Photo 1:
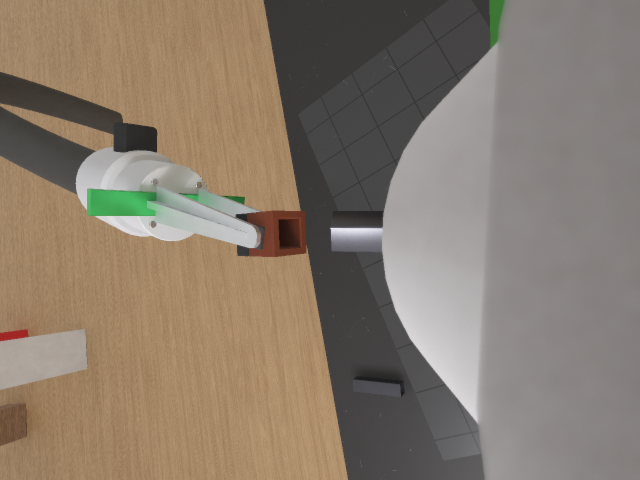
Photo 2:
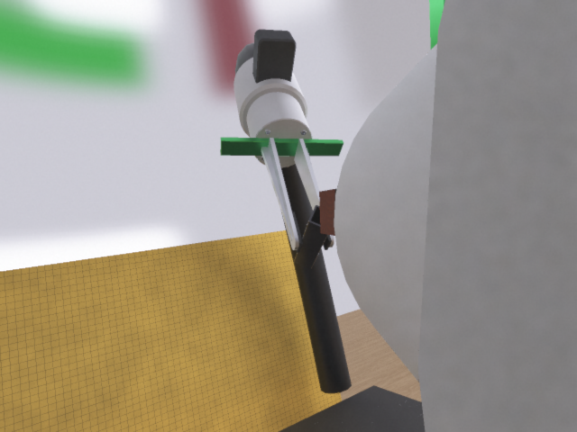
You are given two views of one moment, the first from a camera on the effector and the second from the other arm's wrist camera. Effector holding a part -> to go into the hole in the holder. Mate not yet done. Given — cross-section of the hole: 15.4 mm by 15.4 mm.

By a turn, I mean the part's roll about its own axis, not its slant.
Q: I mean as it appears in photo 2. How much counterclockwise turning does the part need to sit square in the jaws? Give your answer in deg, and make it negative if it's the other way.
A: +33
